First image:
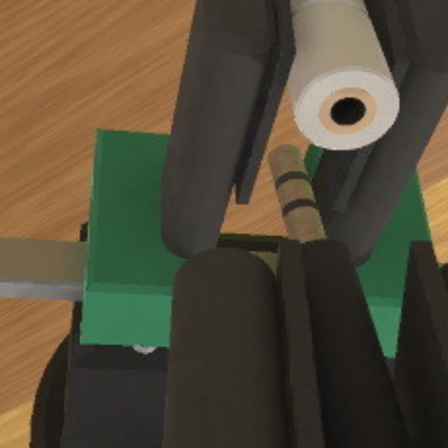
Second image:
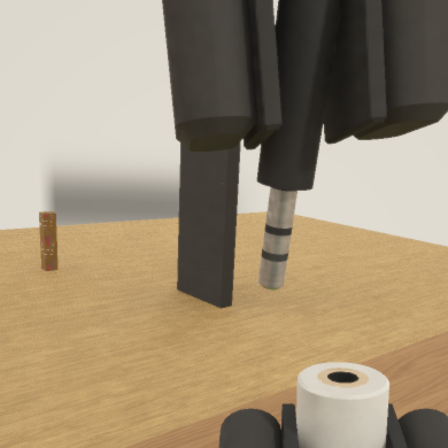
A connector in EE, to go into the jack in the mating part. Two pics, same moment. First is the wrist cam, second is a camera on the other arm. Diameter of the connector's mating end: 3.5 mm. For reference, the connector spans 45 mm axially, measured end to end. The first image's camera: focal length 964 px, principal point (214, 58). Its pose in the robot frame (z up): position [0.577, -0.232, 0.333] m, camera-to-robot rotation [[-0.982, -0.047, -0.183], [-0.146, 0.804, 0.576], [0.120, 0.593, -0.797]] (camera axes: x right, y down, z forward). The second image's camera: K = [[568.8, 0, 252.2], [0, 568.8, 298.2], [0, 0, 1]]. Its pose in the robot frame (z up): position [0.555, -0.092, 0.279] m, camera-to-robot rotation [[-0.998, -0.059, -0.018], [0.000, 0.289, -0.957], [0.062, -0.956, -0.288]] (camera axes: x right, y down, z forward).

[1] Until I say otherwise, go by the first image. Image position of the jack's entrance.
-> (347, 111)
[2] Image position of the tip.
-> (282, 151)
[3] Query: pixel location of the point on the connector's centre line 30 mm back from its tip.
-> (359, 423)
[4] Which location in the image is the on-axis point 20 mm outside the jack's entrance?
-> (383, 230)
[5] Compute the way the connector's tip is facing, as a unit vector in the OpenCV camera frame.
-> [-0.16, -0.67, 0.72]
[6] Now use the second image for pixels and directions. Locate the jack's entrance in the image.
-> (342, 377)
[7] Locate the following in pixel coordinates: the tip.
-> (270, 286)
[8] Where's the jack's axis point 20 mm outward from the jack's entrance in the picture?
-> (349, 230)
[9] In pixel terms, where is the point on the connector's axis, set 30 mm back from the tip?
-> (304, 46)
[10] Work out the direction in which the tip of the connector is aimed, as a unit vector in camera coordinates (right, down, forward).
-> [-0.12, 0.92, 0.38]
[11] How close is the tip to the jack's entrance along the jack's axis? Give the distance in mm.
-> 12 mm
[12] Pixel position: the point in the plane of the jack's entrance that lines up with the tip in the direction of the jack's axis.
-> (269, 369)
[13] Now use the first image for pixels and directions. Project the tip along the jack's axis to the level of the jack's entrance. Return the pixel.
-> (270, 85)
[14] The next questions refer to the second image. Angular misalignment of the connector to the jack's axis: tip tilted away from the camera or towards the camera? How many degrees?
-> Away, 7°
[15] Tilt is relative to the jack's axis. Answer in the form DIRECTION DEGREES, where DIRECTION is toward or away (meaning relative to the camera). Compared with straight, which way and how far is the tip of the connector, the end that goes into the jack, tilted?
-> away 7
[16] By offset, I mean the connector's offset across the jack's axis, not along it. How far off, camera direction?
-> 2 mm too far from the camera.
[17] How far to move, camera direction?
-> 2 mm toward the camera.
